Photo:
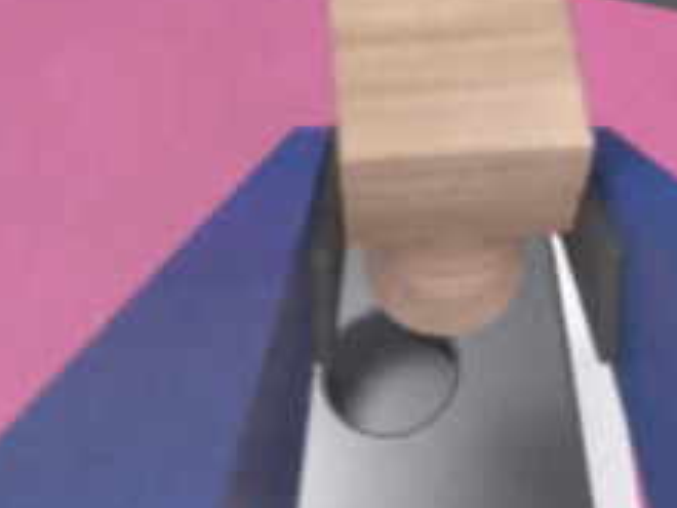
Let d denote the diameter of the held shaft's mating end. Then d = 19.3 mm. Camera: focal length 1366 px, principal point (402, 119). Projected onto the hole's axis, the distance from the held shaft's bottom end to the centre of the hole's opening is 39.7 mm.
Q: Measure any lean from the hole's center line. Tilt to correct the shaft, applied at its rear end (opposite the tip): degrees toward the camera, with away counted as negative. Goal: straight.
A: -3°
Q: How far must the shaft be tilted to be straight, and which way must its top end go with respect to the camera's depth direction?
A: 3 degrees, top end away from the camera
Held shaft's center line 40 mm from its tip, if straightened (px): (401, 83)
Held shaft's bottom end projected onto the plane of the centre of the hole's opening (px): (469, 379)
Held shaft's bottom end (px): (442, 261)
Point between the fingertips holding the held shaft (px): (450, 167)
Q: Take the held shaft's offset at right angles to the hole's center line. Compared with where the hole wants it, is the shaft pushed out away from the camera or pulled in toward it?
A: Pulled in
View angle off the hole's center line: 23°
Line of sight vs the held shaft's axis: 25°
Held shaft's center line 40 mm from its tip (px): (452, 87)
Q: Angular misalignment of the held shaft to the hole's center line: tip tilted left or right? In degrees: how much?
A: Left, 7°
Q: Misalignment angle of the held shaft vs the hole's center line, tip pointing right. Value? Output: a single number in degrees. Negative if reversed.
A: -7
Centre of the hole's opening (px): (389, 368)
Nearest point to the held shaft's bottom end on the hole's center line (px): (346, 250)
